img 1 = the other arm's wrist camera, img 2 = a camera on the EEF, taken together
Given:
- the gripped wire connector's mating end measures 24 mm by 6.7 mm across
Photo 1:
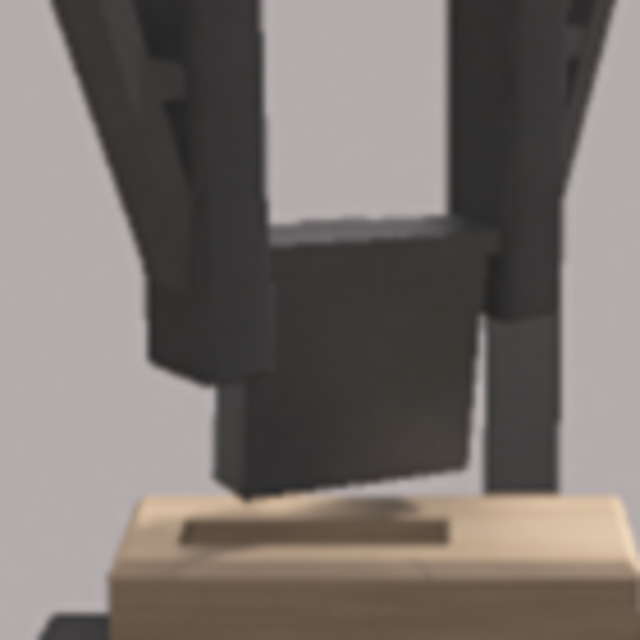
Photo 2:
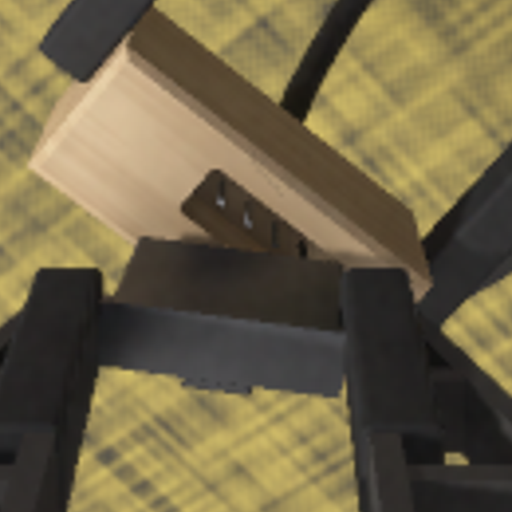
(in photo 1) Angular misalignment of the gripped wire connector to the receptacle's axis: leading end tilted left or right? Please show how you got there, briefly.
Leading end at [342, 475]
20 mm back along its center line: [356, 262]
If it were straight, that would be at [339, 261]
The difference has a component of 17.0 px right
At about 11.37 px/mm, that's 17.0 / 11.37 = 1.5 mm
Its back end leans asin(1.5 / 20) = 4° that way, so its leading end points left
Answer: left
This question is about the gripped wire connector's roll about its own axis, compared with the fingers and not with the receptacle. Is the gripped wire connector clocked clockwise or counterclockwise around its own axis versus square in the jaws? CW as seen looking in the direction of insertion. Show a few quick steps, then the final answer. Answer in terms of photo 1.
Across its leading end, its midline runs from [225, 491] to [452, 460]
Square in the fingers, that would run from [233, 496] to [443, 456]
So it's rolled about 7° clockwise
Answer: clockwise
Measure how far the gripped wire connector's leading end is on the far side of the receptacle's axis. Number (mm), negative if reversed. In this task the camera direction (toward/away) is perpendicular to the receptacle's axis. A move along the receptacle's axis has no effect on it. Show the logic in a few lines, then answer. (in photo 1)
Photo 1: leading end at [342, 475], receptacle at [315, 531]
Photo 2: leading end at [238, 275], receptacle at [276, 249]
Let g be the gap along the axis, d the offset away from photo 1's camera, and s the offset to the right in photo 1
s ≈ 2.6 mm
In photo 1 it looks 5.1 mm out along the axis: 0.93 g + 0.36 d = 5.1
In photo 2 it looks -4.5 mm across the axis (right is positive): -0.61 d - 0.79 s = -4.5
Solving: g = 3.9 mm, d = 4.0 mm
Answer: +4.0
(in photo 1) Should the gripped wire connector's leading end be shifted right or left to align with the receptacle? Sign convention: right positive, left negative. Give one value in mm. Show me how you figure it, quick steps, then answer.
Leading end at [342, 475], receptacle at [315, 531]
Gap along the axis ≈ 3.9 mm
Pushed straight in, it lands at [343, 515]
Its miss has a component of 28.2 px right
Scale that way ≈ 10.97 px/mm
Offset = 28.2 / 10.97 = 2.6 mm
Answer: -2.6
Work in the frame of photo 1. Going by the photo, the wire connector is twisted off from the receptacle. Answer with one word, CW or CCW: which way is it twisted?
CCW
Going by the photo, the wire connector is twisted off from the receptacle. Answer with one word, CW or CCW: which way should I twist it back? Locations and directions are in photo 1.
CW
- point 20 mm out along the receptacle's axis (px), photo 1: [311, 316]
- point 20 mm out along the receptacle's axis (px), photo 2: [277, 317]
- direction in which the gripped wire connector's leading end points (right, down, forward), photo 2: [0.03, -0.26, 0.97]
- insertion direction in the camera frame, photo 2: [-0.03, -0.30, 0.95]
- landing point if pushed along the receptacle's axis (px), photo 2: [238, 263]
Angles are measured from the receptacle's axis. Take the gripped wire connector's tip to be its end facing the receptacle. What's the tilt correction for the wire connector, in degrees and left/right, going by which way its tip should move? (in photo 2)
3° left
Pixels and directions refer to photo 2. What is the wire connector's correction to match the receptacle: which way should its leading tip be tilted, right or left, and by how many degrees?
Left, 3 degrees
